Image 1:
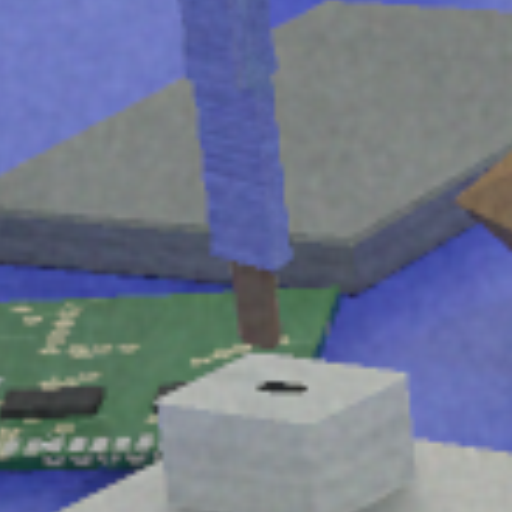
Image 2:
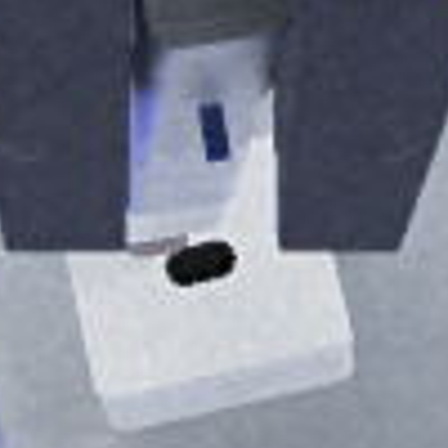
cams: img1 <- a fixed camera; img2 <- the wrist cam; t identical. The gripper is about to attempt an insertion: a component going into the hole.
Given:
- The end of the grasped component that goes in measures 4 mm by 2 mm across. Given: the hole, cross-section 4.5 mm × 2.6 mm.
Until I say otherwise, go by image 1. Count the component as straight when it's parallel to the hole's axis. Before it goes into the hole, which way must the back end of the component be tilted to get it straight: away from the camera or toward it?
The back end must be tilted 10° away from the camera.
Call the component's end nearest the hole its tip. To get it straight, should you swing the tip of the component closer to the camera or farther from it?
closer
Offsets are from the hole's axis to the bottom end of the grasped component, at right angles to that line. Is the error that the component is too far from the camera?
Yes
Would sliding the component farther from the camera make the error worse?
Yes
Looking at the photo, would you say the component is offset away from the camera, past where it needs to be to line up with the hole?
Yes
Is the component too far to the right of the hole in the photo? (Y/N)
N
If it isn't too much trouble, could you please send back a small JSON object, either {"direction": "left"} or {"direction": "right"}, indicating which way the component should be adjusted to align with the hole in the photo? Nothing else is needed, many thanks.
{"direction": "right"}
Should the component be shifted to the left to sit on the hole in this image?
No
